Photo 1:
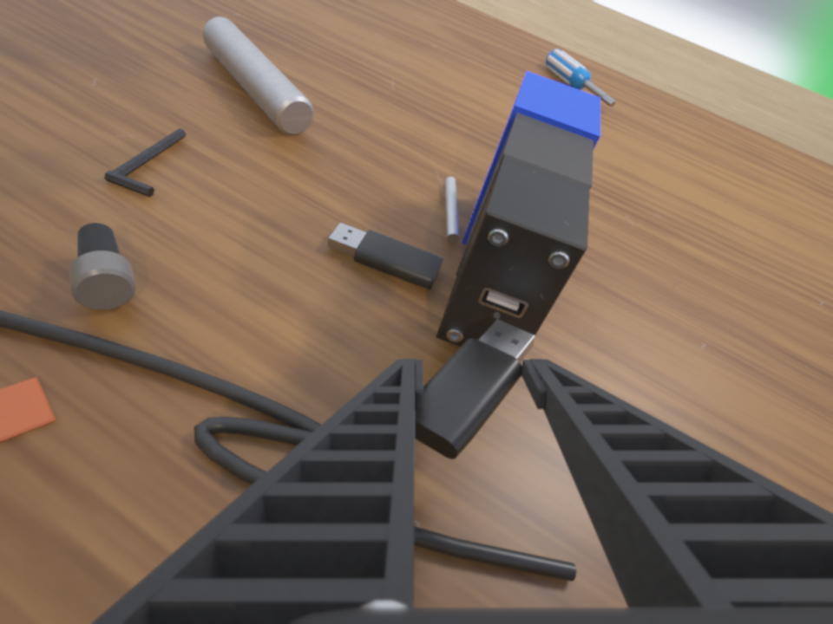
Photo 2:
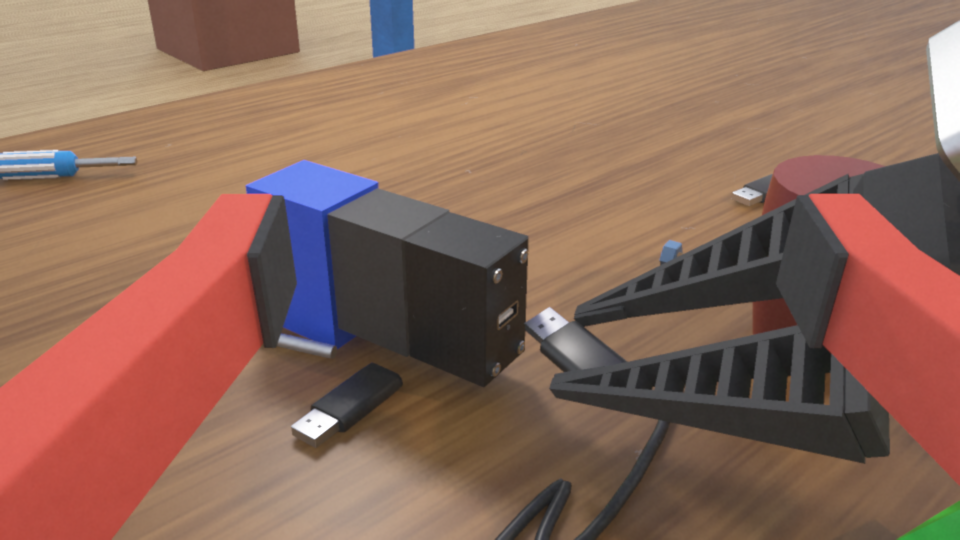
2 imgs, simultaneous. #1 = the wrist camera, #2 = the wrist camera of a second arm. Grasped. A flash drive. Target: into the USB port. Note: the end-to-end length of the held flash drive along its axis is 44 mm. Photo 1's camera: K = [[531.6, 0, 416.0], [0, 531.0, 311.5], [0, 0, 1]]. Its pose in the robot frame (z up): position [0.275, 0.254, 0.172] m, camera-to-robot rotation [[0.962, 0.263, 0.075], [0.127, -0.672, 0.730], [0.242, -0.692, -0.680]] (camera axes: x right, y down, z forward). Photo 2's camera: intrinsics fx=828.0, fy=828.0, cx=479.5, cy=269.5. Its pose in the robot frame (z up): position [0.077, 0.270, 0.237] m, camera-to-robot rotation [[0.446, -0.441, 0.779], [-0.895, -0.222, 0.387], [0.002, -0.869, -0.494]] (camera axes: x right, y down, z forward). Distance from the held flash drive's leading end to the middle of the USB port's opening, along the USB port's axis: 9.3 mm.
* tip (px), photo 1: (515, 332)
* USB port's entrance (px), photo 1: (503, 302)
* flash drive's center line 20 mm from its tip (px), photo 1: (479, 374)
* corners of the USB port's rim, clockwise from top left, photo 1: (486, 289), (525, 304), (519, 316), (480, 301)
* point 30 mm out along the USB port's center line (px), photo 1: (487, 375)
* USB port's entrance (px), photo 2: (508, 315)
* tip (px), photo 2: (537, 318)
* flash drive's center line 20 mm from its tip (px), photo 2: (573, 348)
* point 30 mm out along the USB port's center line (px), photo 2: (580, 341)
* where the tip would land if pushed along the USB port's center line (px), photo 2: (515, 311)
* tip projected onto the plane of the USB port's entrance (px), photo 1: (519, 312)
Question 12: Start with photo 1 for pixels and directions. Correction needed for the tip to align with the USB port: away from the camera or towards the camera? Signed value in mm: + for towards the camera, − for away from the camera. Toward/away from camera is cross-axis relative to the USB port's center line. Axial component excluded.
+2.3
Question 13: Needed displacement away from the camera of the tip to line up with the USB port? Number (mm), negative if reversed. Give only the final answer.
-2.3
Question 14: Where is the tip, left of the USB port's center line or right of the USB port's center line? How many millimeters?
5.1 mm right
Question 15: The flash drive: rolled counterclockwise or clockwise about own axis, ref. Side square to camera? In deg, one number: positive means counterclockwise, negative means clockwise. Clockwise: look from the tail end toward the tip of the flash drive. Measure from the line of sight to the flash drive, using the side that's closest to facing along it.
+22.4
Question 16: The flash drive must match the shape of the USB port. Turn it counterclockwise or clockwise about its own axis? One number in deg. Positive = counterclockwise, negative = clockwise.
-14.5
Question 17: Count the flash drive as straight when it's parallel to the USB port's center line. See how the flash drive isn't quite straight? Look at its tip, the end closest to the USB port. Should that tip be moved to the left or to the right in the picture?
Left
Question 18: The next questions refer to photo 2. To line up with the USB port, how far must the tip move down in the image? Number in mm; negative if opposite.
+2.4
